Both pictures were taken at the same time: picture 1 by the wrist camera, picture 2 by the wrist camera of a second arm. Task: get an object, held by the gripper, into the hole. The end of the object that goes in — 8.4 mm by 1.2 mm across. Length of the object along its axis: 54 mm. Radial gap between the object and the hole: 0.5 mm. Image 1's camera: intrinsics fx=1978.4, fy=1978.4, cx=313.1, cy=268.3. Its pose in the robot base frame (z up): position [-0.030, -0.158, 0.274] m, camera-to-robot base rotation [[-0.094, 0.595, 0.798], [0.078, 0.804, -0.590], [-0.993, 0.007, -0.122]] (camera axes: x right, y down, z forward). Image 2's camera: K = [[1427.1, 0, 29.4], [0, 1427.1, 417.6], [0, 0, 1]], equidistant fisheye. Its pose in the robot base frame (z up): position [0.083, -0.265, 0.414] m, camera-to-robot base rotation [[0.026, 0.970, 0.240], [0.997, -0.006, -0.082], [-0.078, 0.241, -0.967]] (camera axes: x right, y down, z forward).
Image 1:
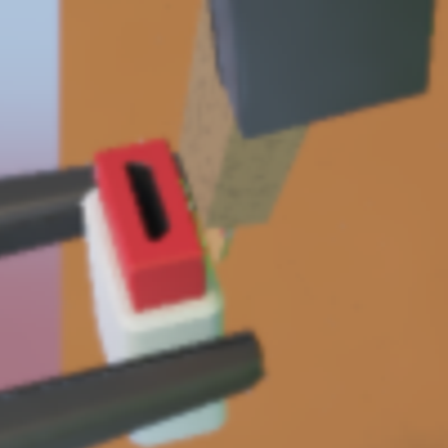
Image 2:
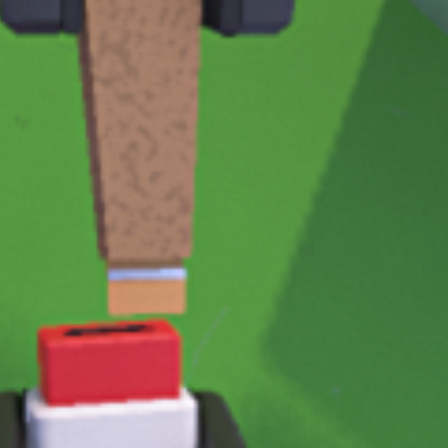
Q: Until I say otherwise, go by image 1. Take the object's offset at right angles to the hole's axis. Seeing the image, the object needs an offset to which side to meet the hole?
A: The left
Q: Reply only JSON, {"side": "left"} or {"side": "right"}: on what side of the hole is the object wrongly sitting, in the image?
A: {"side": "right"}
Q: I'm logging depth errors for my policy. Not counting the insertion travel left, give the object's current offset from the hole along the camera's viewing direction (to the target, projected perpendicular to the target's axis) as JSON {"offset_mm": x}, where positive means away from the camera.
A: {"offset_mm": -4.0}
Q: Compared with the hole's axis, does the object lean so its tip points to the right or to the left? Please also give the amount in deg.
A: 12° left
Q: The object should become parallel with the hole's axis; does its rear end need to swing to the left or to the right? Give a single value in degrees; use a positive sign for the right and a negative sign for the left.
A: -12
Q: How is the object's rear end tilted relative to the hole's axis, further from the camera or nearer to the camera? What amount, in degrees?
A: 1° further
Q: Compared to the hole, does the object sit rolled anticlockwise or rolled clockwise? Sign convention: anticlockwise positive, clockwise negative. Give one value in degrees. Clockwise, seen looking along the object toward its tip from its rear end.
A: 0
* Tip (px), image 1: (210, 228)
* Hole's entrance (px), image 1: (148, 199)
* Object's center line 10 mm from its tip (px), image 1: (230, 156)
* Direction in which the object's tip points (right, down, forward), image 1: [-0.22, 0.60, 0.77]
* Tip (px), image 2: (145, 313)
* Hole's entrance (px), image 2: (108, 330)
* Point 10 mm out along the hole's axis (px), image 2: (106, 236)
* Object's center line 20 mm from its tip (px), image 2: (140, 128)
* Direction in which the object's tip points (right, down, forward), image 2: [0.03, 0.99, 0.12]
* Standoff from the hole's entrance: 0.3 mm
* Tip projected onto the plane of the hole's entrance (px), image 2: (145, 317)
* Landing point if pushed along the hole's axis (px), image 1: (210, 231)
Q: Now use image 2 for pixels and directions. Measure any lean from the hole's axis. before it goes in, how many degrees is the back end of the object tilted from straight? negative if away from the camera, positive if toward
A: -12°
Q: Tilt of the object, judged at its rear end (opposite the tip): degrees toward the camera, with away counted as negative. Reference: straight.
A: -12°
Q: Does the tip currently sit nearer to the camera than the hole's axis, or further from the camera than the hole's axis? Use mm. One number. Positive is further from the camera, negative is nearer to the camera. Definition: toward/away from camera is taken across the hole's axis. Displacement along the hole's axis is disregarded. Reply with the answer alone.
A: 5.4
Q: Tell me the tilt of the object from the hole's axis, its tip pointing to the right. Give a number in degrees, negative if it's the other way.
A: 1
